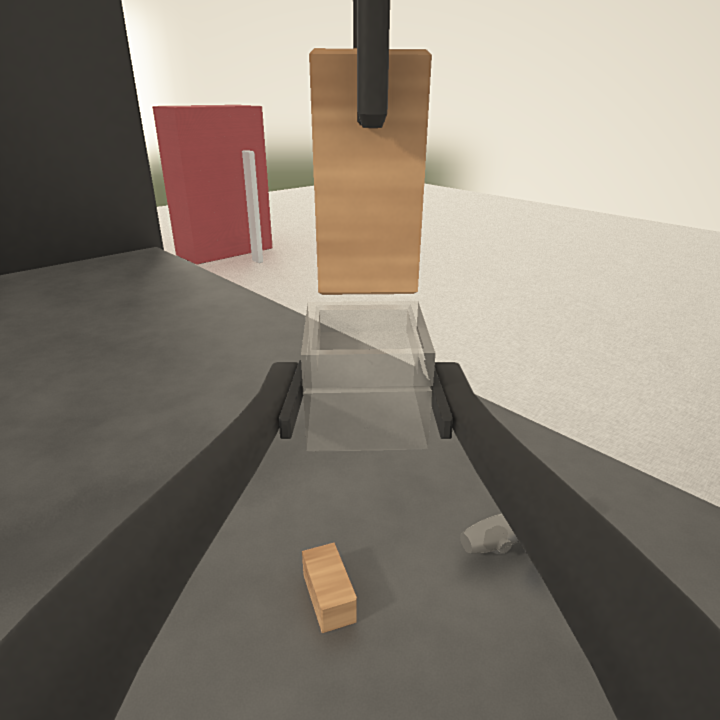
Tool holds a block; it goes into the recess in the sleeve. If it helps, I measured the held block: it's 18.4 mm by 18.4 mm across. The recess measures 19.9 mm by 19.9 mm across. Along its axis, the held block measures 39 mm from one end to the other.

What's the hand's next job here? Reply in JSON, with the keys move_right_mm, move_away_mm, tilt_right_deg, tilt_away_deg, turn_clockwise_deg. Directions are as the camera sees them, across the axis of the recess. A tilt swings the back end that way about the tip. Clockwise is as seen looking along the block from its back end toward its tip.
{"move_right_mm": 0.0, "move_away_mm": 0.0, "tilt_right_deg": 0, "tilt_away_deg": 0, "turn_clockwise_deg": 0}
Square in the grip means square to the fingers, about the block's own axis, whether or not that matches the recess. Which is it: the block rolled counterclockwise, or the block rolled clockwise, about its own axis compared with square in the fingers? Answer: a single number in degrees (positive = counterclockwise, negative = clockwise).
0
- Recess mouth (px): [365, 325]
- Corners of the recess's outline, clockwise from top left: [319, 306], [407, 305], [419, 346], [316, 347]
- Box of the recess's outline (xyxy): [316, 305, 419, 347]
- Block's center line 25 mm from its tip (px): [367, 144]
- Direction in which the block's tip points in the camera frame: [-0.01, 0.87, 0.49]
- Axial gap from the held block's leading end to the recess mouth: 10.3 mm
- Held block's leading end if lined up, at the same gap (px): [366, 278]
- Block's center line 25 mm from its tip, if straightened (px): [367, 144]
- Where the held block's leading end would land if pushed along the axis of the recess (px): [365, 325]
